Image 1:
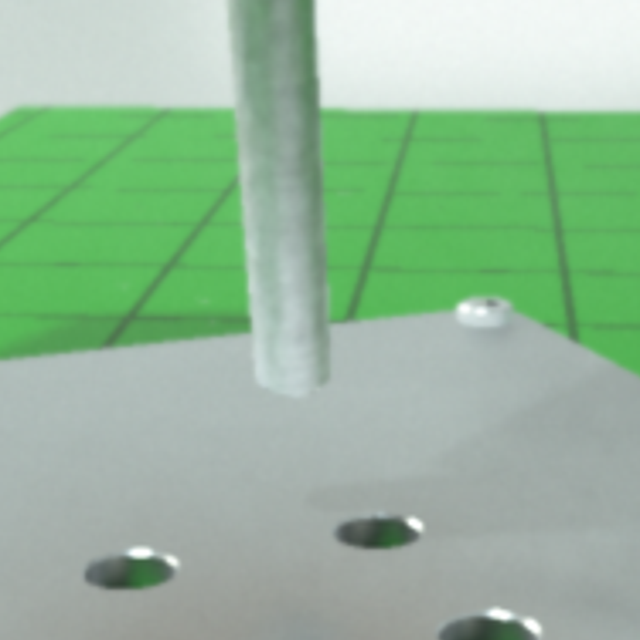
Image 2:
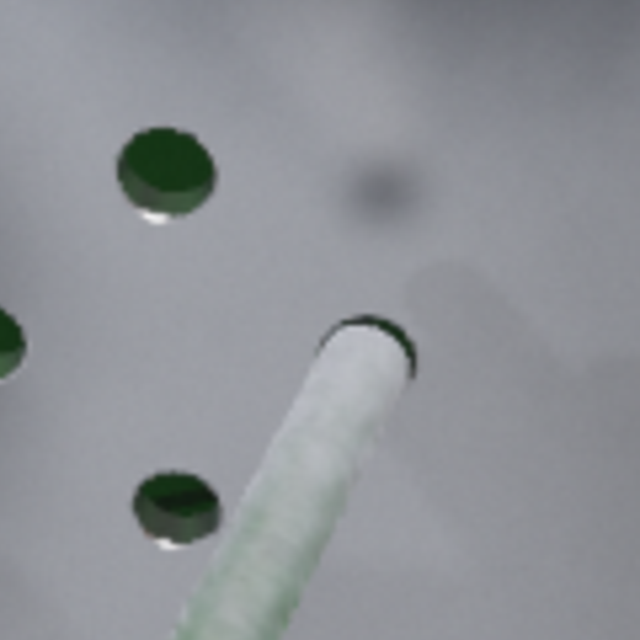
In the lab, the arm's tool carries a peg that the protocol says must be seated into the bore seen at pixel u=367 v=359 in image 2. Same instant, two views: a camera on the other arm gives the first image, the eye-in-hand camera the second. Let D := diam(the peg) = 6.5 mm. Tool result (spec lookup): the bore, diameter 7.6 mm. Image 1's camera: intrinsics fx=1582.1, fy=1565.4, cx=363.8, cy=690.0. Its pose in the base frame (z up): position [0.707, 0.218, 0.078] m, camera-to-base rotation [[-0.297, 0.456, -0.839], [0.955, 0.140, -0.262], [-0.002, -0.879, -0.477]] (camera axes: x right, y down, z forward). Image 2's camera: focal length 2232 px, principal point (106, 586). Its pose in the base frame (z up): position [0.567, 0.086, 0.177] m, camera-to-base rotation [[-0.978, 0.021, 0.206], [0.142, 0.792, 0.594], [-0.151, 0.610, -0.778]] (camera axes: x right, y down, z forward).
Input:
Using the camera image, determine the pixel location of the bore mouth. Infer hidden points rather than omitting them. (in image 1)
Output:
(377, 530)

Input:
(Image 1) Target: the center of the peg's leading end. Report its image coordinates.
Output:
(294, 382)

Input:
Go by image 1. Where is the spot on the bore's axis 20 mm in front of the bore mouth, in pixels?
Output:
(377, 307)

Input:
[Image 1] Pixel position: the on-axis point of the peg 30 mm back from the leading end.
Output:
(273, 31)

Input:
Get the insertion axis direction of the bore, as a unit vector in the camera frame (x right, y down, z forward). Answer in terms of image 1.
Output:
[0.00, 0.88, 0.48]

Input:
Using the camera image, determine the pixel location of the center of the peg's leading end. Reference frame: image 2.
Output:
(369, 356)

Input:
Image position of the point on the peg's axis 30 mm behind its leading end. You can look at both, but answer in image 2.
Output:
(232, 623)

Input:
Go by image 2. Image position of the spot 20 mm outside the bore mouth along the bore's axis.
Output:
(351, 505)

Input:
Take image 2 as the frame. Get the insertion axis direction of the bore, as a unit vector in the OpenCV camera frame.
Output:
[0.15, -0.61, 0.78]

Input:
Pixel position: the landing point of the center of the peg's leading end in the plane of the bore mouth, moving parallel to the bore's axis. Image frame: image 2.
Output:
(378, 271)

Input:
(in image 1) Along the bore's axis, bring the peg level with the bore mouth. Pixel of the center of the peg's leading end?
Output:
(297, 515)

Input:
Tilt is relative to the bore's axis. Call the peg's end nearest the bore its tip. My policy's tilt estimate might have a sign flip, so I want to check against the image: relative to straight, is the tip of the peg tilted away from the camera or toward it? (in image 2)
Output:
The tip is tilted toward the camera.

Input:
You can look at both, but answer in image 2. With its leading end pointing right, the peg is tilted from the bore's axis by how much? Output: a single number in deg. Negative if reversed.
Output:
+13

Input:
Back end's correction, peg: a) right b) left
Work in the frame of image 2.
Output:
a

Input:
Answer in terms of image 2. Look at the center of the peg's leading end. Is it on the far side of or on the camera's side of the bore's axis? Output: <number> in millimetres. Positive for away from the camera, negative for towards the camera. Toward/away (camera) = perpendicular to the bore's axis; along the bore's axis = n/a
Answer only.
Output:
-8

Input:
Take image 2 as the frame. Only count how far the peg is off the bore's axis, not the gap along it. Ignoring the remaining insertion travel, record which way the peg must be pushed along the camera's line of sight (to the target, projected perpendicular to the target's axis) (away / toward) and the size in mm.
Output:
Away, 8 mm
